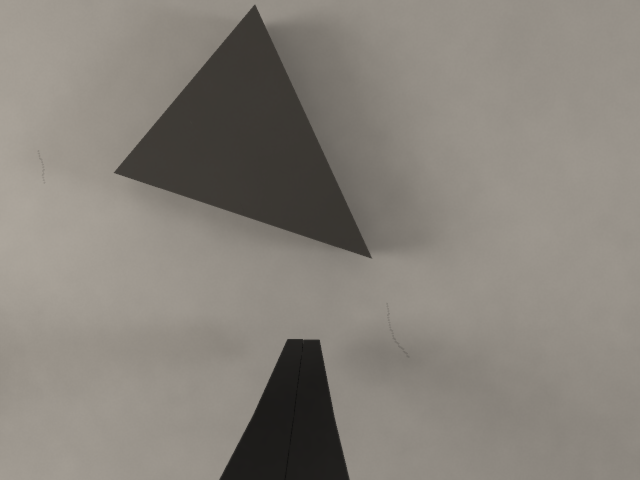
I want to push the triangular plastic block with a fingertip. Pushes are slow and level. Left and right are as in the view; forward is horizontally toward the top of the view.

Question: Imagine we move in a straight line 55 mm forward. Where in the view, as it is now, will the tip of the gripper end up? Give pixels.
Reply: [303, 185]

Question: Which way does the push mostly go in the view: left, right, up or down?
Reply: up

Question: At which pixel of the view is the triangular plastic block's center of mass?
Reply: [251, 149]

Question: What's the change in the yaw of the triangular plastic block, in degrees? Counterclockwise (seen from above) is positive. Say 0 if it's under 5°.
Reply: 24

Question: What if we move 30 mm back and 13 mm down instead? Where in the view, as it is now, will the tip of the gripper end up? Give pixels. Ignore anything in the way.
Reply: [306, 424]

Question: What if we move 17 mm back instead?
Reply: [304, 404]
